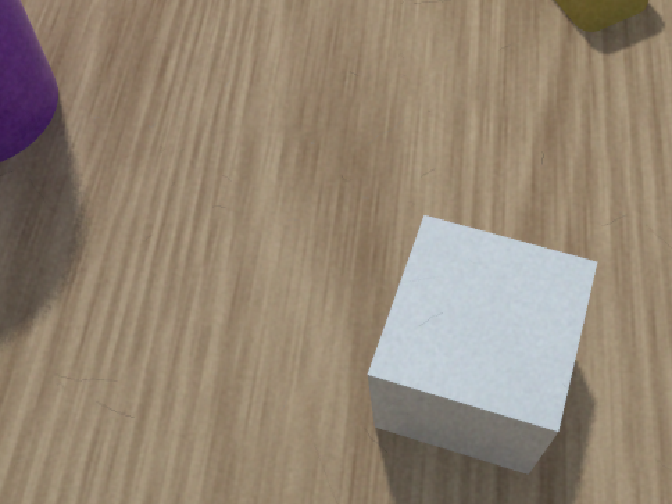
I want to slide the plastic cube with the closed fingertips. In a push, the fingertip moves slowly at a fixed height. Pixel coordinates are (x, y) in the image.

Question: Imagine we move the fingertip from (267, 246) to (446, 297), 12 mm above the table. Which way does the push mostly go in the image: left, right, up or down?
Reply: right

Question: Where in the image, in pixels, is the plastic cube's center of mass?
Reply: (478, 350)

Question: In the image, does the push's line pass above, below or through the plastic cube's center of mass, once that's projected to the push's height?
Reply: Above it

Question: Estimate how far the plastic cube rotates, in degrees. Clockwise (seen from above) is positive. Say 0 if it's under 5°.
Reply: 19
